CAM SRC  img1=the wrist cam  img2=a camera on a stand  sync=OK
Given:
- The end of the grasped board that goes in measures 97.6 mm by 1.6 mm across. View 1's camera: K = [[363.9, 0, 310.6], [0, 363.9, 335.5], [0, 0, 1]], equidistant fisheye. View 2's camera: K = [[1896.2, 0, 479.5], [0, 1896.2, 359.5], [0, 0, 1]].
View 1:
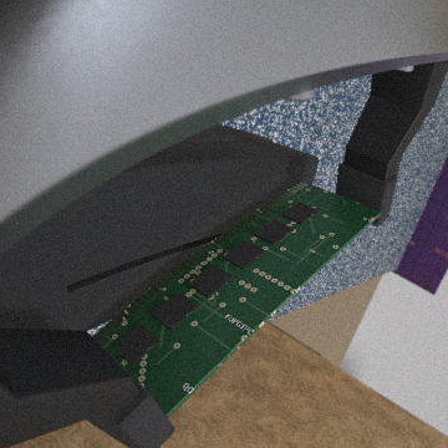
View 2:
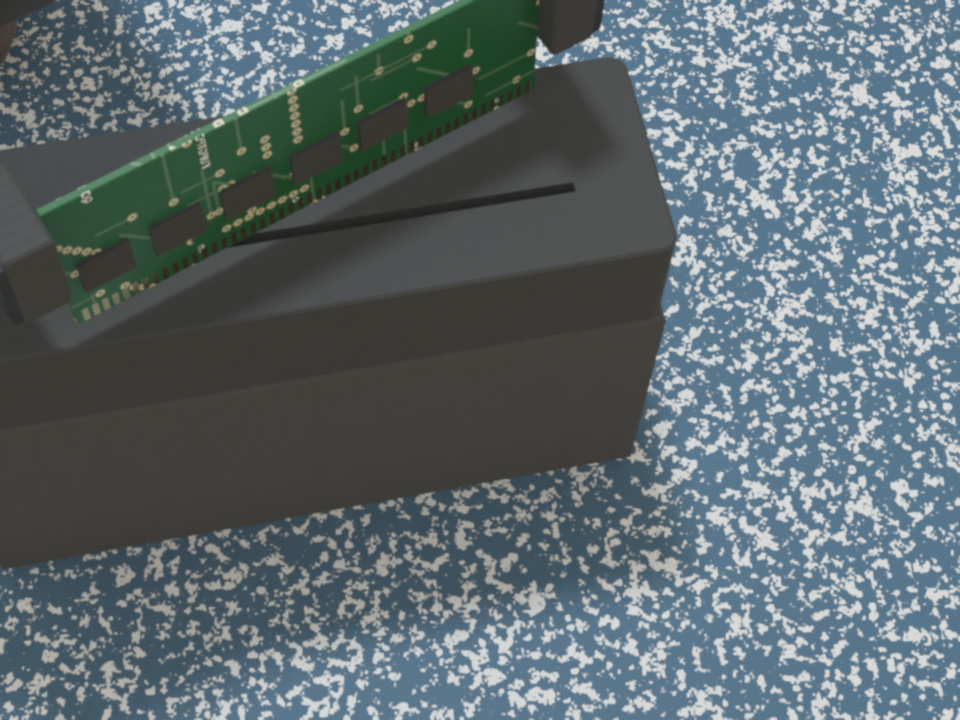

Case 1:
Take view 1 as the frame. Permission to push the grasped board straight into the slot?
No. Tilt the grasped board's rear end 2° away from the camera, pivoting on its leading end. Roll it 21° clockwise, as seen from its rear end. Shift the grasped board 1.5 mm down in the image and 2.2 mm away from the camera. Then guide it straight in.
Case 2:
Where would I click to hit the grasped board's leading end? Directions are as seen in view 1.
(210,243)
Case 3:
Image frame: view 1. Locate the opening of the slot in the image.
(199,242)
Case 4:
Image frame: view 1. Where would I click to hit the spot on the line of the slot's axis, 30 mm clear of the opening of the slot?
(266,280)
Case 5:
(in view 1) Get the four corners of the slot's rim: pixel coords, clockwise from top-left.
(73,283), (282,217), (280,221), (74,290)
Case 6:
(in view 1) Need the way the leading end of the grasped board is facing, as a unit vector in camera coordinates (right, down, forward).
[-0.81, -0.48, 0.34]
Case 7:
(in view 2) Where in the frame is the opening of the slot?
(321,227)
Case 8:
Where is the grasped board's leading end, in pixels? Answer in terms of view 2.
(312,200)
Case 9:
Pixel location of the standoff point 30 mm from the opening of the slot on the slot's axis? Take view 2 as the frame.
(314,139)
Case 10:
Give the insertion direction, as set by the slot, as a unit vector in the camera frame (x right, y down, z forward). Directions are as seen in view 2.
[-0.04, 0.45, 0.89]
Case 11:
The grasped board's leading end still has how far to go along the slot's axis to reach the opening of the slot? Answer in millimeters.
6.2 mm
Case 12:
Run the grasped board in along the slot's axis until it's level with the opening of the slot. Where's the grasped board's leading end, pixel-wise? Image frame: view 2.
(313,217)
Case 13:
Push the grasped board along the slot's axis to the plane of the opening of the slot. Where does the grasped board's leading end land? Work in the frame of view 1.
(198,236)
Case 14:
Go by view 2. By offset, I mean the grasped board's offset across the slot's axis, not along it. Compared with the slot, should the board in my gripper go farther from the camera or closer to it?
It should go closer to the camera.
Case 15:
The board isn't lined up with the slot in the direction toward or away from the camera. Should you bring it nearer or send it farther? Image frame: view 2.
Nearer
